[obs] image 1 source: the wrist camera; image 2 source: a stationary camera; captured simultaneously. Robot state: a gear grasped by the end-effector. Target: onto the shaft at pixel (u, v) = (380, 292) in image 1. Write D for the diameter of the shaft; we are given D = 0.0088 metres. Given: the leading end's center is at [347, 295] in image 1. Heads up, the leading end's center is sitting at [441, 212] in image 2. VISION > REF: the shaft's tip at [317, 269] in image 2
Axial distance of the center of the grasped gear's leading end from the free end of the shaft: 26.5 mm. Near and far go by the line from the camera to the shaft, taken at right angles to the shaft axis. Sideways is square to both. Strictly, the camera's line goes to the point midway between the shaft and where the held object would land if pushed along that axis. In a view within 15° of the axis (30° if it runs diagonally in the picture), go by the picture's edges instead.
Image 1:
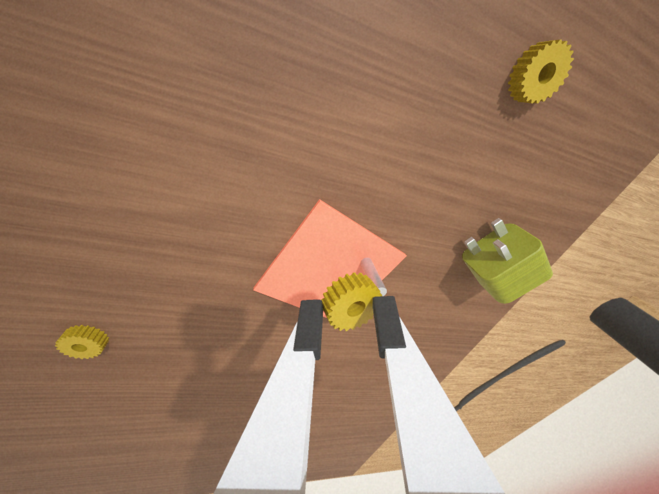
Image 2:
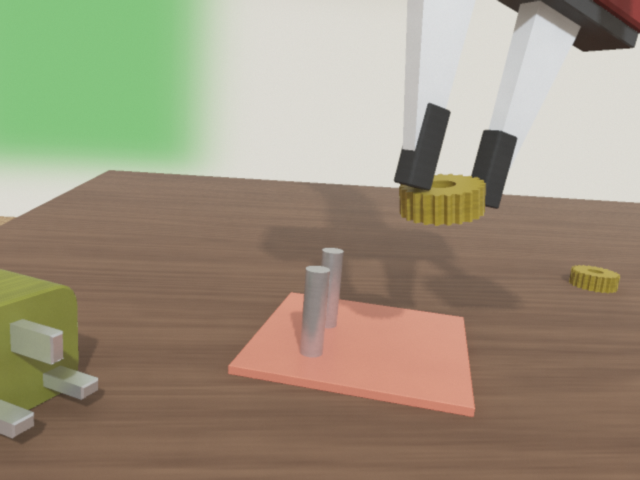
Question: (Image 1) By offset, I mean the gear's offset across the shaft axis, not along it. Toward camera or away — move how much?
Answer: 36.9 mm away from the camera.

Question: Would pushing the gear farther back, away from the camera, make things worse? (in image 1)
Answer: No

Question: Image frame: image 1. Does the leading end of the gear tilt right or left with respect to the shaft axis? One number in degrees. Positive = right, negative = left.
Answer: -12
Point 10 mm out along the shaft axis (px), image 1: [385, 304]
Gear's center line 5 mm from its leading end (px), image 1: [352, 302]
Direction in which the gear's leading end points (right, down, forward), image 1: [-0.36, -0.49, 0.79]
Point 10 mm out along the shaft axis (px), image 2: [320, 242]
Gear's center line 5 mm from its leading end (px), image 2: [441, 197]
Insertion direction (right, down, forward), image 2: [-0.08, 0.97, 0.23]
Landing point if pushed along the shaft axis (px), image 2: [431, 289]
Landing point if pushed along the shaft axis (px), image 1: [337, 262]

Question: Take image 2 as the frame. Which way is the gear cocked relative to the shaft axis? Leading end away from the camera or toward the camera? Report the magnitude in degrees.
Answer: 8 degrees away

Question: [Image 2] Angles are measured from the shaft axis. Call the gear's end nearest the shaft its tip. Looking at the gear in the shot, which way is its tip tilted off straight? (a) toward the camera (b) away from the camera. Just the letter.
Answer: b
